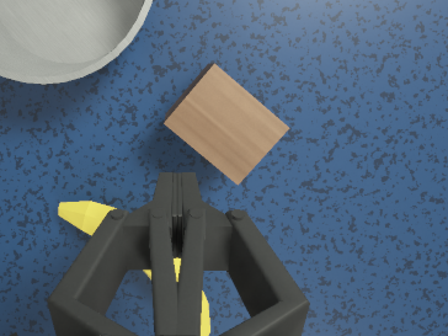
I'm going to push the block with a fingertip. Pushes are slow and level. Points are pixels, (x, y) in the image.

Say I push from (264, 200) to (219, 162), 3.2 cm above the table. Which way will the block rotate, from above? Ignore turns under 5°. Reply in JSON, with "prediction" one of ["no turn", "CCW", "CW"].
{"prediction": "CW"}
